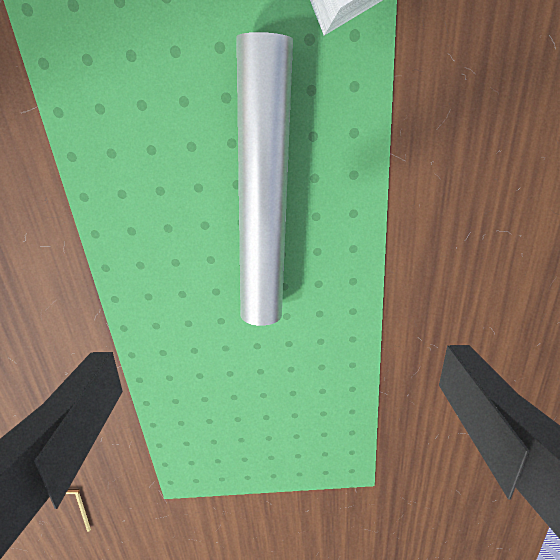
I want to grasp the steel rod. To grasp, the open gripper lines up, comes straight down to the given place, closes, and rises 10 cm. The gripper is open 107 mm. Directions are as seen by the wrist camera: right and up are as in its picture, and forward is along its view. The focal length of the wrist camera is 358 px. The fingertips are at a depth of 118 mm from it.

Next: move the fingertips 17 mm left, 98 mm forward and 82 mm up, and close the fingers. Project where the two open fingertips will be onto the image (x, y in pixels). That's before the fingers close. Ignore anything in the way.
(163, 193) and (340, 190)

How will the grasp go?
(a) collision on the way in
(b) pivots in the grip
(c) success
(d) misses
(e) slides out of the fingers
c

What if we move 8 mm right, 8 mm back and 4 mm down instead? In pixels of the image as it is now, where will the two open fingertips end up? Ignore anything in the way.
(133, 391) and (480, 384)

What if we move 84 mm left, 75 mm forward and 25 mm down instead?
(24, 383) and (223, 379)
